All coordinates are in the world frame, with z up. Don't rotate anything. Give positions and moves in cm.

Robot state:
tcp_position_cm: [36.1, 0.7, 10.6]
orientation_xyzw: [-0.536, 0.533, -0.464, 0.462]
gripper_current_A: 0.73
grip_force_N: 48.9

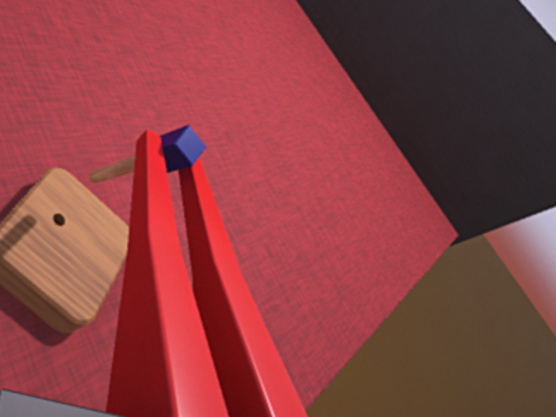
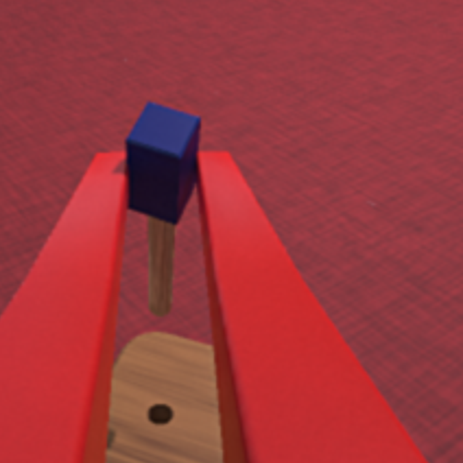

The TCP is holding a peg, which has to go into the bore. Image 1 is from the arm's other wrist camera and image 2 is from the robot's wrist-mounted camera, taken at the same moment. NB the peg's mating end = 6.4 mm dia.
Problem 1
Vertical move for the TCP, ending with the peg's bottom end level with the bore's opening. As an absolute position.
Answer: [36.1, 0.7, 7.3]
